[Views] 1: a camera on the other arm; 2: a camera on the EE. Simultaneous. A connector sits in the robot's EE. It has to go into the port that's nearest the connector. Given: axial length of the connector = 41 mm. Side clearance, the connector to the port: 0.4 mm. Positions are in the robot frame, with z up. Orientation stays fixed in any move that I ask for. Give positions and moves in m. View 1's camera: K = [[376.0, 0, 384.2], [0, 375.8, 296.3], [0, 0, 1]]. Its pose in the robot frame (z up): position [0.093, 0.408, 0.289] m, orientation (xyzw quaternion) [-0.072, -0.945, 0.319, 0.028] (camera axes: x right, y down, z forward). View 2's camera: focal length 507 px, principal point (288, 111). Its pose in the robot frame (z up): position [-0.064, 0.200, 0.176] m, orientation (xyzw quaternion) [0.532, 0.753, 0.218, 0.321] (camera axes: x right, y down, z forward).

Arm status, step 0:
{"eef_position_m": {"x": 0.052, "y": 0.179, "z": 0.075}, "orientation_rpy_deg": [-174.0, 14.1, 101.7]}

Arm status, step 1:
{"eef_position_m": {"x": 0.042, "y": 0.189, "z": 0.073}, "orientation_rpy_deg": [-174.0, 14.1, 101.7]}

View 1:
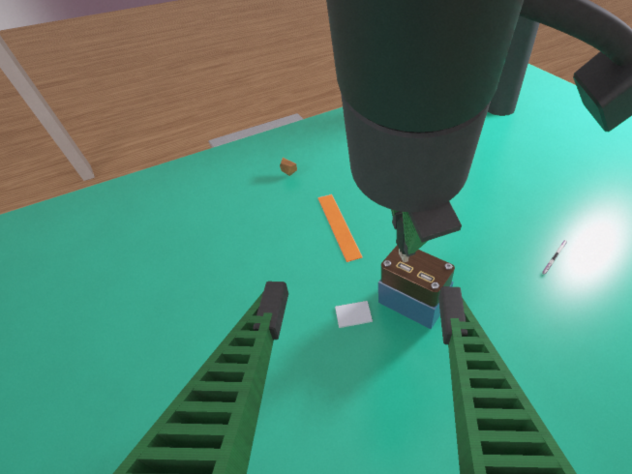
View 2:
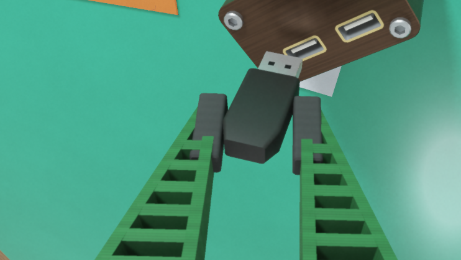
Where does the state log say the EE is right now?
{"x": 0.042, "y": 0.189, "z": 0.073}
